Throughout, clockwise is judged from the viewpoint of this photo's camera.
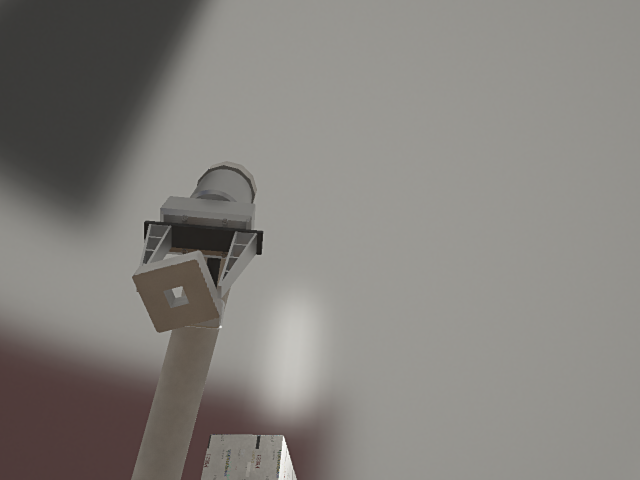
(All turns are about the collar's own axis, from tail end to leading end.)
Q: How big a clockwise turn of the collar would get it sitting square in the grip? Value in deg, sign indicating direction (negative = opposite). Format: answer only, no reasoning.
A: 21
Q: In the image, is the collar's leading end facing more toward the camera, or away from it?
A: Toward
